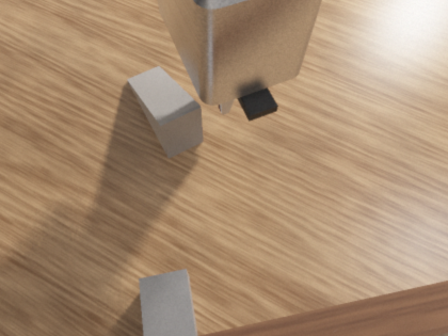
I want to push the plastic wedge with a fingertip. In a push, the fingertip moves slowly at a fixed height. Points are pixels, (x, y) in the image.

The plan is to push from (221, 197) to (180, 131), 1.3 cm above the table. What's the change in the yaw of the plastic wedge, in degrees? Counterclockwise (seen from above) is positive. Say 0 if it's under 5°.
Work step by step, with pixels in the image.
In the image, it goes mostly up.
The center of mass is at (167, 110).
The push's line passes through the center of mass.
Pushing up, through the center of mass, slides it with almost no turn.
Answer: 0
